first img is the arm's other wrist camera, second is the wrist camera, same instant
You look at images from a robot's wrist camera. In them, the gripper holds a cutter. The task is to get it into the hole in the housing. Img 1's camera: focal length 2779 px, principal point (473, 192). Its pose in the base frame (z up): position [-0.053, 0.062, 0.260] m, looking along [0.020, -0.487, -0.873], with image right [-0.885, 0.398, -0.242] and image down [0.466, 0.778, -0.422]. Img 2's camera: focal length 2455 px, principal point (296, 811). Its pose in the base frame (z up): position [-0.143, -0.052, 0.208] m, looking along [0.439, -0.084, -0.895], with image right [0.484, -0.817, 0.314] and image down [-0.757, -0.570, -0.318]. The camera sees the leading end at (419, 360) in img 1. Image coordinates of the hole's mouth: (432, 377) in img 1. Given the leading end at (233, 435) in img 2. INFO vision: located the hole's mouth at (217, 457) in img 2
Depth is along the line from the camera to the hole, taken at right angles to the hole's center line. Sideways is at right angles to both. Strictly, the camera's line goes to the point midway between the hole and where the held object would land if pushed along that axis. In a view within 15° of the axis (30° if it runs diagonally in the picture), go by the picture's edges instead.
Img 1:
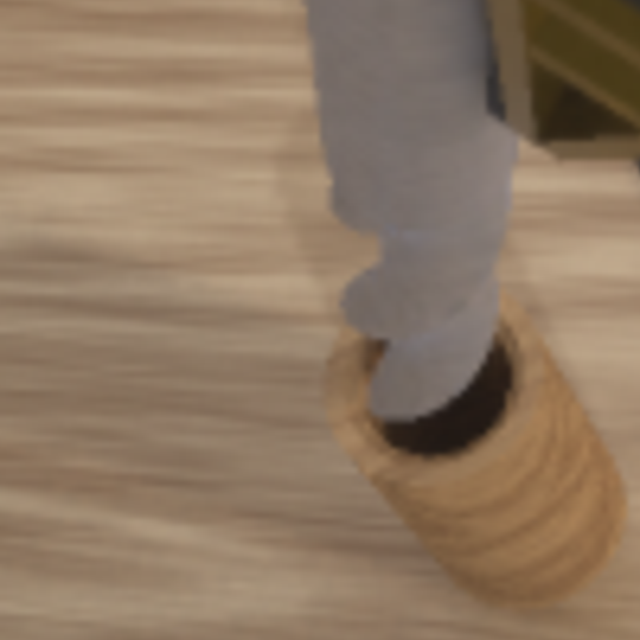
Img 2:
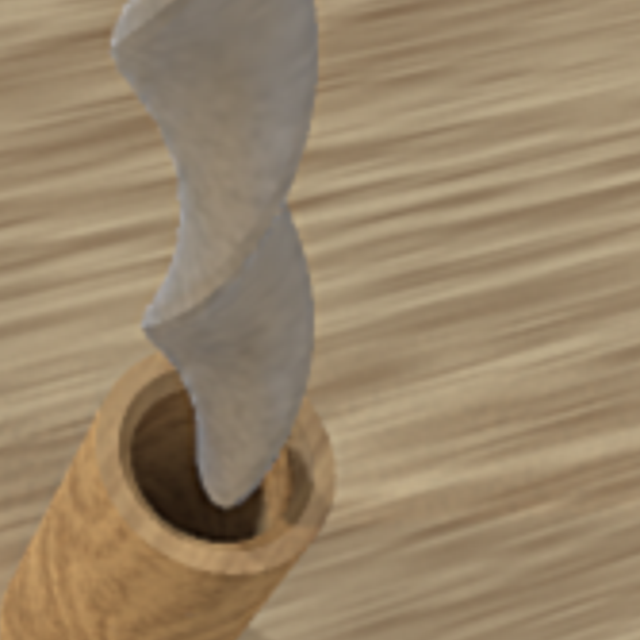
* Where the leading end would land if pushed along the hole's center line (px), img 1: (430, 376)
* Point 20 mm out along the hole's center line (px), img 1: (370, 289)
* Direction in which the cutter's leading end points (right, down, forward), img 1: [-0.02, 0.27, 0.96]
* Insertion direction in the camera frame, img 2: [-0.31, 0.32, 0.89]
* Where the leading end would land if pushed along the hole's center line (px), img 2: (219, 457)
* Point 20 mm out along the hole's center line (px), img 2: (294, 336)
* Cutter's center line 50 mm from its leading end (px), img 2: (213, 39)
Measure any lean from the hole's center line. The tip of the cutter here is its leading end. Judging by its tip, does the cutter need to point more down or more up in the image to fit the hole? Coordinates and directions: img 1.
down
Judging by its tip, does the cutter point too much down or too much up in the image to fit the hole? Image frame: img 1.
up
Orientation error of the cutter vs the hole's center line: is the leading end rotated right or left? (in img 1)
Left
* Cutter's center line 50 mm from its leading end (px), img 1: (420, 212)
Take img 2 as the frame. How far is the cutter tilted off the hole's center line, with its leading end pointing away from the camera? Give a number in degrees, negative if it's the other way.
9
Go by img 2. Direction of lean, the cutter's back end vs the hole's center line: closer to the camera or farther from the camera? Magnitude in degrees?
Closer, 9°
